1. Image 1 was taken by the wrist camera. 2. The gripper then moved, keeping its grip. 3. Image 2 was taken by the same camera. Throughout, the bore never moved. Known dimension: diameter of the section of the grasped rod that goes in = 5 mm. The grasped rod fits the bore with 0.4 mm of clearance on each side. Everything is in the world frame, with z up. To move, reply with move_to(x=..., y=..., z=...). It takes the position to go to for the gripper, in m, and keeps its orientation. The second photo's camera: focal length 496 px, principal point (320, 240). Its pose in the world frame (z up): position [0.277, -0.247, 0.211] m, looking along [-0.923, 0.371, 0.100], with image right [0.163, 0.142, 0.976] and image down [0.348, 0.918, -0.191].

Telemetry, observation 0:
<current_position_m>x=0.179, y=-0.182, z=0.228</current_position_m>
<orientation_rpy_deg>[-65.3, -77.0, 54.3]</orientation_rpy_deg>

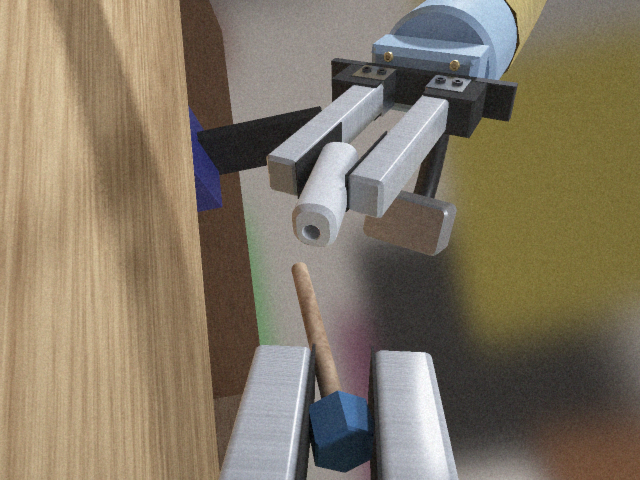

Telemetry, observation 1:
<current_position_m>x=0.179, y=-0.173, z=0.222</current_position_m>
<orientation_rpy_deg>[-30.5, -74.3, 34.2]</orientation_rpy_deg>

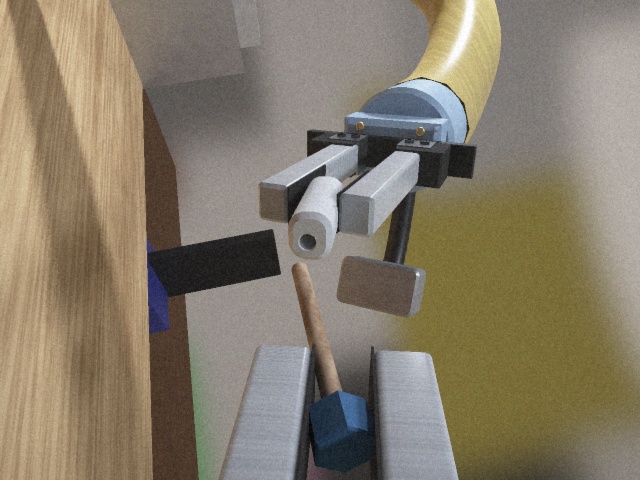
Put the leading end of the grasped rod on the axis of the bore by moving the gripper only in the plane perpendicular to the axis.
move_to(x=0.179, y=-0.175, z=0.222)
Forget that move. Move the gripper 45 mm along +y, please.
move_to(x=0.179, y=-0.128, z=0.222)
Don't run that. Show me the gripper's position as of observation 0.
x=0.179, y=-0.182, z=0.228
